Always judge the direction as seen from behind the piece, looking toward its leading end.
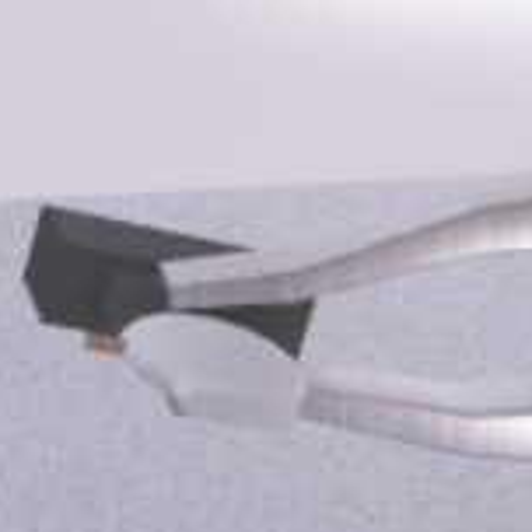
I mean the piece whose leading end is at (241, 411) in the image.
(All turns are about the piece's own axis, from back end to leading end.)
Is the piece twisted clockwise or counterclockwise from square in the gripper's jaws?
Counterclockwise
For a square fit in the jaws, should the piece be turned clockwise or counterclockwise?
Clockwise
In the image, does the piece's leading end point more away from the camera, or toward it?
Toward
